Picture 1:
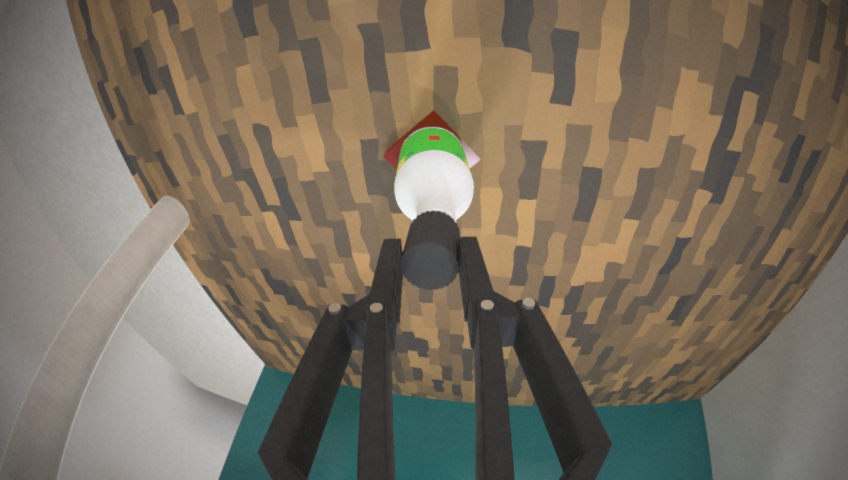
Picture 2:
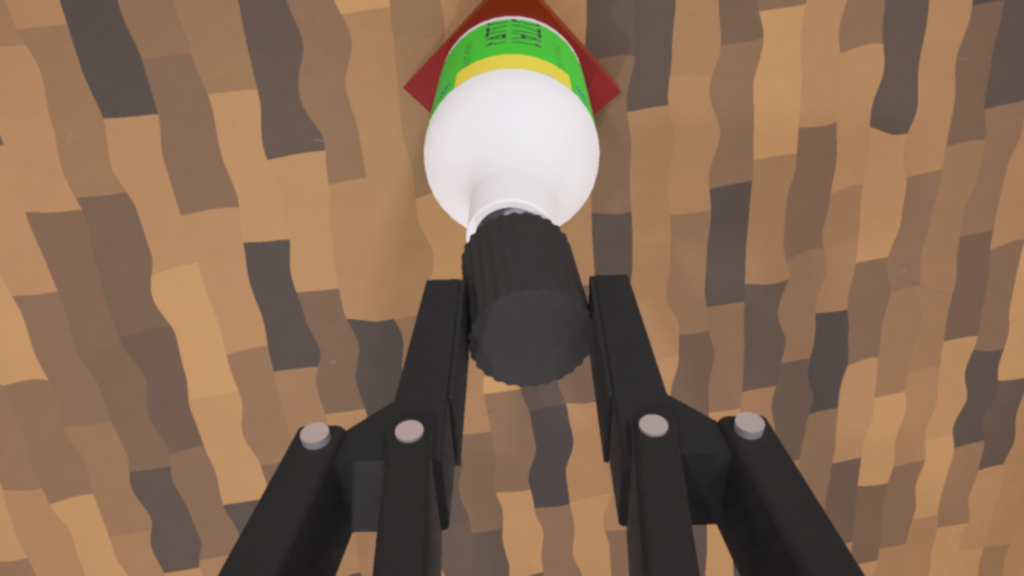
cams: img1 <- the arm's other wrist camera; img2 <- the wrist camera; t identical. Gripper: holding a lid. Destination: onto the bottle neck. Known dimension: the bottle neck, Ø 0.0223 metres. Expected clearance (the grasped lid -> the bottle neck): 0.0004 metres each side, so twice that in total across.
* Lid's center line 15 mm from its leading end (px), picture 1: [432, 249]
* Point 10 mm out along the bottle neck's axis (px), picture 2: [511, 261]
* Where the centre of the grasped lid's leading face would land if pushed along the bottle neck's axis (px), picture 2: [516, 244]
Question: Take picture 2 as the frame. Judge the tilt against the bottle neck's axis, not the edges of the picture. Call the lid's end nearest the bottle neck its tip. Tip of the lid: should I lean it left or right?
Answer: Right.
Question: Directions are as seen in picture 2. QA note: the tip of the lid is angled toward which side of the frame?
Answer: Left
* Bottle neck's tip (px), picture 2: [511, 239]
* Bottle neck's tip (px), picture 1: [436, 227]
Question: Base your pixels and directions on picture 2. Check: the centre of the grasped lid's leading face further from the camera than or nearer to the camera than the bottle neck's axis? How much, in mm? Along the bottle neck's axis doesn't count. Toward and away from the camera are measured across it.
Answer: 1.2 mm further
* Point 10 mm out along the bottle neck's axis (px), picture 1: [437, 237]
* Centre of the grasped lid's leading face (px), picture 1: [434, 233]
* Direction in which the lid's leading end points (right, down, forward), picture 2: [-0.10, -0.58, 0.81]
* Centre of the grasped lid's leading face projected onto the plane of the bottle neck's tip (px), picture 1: [434, 225]
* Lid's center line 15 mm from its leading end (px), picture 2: [523, 297]
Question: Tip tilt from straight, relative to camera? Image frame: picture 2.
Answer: 2° toward the camera.
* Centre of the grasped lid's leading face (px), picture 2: [516, 260]
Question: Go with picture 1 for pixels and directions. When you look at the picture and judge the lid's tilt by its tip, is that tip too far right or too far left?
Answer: The tip is too far right.
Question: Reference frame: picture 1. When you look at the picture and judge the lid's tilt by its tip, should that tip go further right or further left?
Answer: The tip should go further left.
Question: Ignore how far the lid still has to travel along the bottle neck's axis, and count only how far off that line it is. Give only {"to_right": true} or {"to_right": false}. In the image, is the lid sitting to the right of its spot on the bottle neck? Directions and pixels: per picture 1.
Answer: {"to_right": false}
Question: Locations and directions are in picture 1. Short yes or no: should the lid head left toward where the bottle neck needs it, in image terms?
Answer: No
